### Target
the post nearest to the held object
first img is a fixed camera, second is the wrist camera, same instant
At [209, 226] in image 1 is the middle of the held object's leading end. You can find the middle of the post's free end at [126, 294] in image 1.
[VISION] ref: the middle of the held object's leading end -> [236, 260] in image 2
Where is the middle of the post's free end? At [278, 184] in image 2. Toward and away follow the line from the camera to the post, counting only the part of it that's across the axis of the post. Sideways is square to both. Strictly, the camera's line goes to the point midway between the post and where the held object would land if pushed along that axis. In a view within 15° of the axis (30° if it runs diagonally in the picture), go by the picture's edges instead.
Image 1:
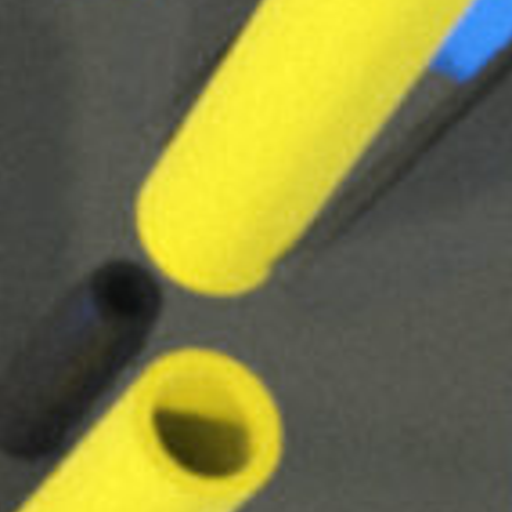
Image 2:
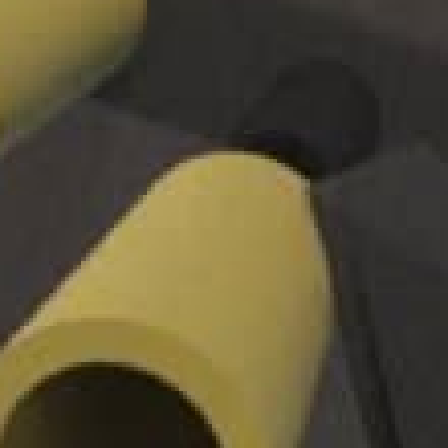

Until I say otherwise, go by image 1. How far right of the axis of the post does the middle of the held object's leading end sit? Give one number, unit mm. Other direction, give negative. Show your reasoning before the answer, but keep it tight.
Leading end at [209, 226], post at [126, 294]
Gap along the axis ≈ 10.9 mm
Pushed straight on, it lands at [147, 299]
Its miss has a component of 18.4 px right
Scale that way ≈ 14.99 px/mm
Offset = 18.4 / 14.99 = 1.2 mm
So: +1.2
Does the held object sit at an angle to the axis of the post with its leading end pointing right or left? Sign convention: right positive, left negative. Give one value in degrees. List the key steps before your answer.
Leading end at [209, 226]
20 mm back along its center line: [321, 65]
If it were straight, that would be at [339, 75]
The difference has a component of 20.1 px left
At about 17.01 px/mm, that's 20.1 / 17.01 = 1.2 mm
Its rear end leans asin(1.2 / 20) = 3° that way, so its leading end points right
So: +3
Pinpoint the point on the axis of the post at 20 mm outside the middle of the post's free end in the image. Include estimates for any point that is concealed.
[244, 155]
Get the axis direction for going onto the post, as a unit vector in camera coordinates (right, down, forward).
[-0.30, 0.30, 0.91]
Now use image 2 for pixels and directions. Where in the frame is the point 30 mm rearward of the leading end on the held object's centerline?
[142, 427]
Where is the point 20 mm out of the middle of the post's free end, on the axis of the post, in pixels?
[217, 277]
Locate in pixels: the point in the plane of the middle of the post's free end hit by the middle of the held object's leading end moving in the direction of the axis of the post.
[267, 211]
